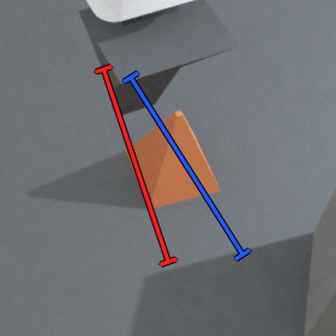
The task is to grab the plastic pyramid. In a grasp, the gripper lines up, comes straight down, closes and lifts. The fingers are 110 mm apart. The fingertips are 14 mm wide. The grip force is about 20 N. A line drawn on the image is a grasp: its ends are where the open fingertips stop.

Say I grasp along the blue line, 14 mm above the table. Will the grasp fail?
No.
